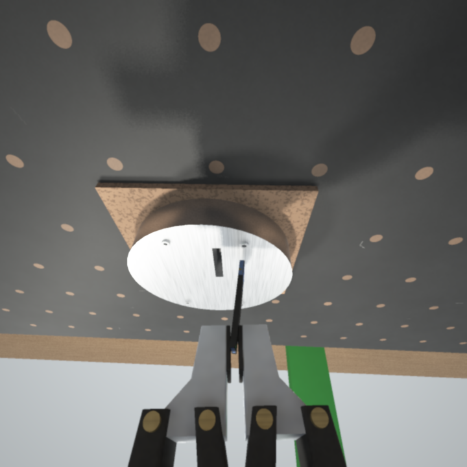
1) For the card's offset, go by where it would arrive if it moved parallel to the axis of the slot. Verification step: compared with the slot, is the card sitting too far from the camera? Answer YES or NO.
NO
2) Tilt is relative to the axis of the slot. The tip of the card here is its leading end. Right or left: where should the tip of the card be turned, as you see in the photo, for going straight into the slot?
left
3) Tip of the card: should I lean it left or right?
Left.
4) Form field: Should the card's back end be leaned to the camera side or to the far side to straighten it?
The back end should be leaned 9° to the camera side.
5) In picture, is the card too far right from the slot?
Yes
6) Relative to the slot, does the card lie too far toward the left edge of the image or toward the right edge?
It lies too far toward the right edge.
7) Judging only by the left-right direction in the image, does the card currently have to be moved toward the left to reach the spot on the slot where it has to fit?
Yes
